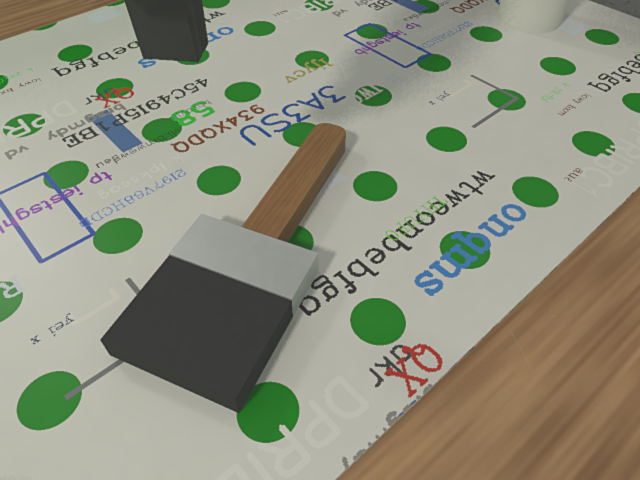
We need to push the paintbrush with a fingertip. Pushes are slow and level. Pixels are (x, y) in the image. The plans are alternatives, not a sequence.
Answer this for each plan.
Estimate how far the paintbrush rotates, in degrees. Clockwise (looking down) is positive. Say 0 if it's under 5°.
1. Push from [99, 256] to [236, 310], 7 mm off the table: -29
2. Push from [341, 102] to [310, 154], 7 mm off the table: 0
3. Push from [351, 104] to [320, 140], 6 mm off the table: 0
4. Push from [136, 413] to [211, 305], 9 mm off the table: 0
